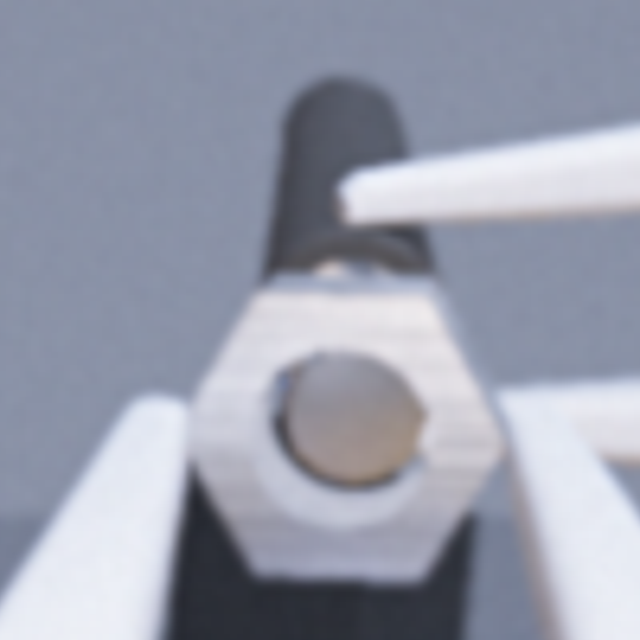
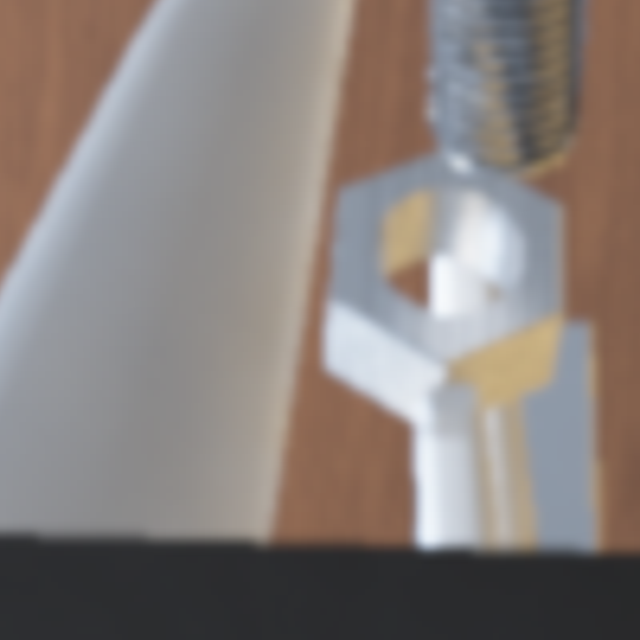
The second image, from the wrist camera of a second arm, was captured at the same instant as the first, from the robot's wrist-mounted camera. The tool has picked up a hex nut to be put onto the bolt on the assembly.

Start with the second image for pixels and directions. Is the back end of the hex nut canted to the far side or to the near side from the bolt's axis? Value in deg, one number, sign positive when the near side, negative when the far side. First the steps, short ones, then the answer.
Leading end at [449, 249]
10 mm back along its center line: [439, 329]
If it were straight, that would be at [448, 342]
The difference has a component of 11.7 px to the far side
At about 11.13 px/mm, that's 11.7 / 11.13 = 1.1 mm
Its back end leans asin(1.1 / 10) = 6° that way, so its leading end points to the near side
Answer: -6
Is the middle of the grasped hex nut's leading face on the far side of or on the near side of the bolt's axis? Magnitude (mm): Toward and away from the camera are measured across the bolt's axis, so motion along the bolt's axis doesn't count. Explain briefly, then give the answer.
The second image: leading end at [449, 249], bolt at [504, 126]
The first image: leading end at [353, 409], bolt at [355, 413]
Let g be the gap along the axis, d the offset away from the second image's camera, and s the offset to the right in the second image
s ≈ -3.6 mm
In the second image it looks 8.5 mm out along the axis: 0.7 g - 0.72 d - 0.01 s = 8.5
In the first image it looks -0.1 mm across the axis (right is positive): -1.0 d - 0.06 s = -0.1
Solving: g = 12.4 mm, d = 0.3 mm
Answer: Far side, 0.3 mm
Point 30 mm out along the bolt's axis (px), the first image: [362, 562]
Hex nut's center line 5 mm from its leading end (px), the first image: [345, 426]
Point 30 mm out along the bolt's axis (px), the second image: [496, 411]
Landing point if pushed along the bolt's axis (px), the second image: [450, 122]
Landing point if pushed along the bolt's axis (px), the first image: [351, 360]
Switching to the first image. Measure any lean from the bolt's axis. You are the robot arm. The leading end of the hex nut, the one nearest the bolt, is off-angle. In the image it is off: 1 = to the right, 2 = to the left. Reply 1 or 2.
1
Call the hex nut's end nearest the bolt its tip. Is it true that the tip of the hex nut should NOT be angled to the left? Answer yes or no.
no
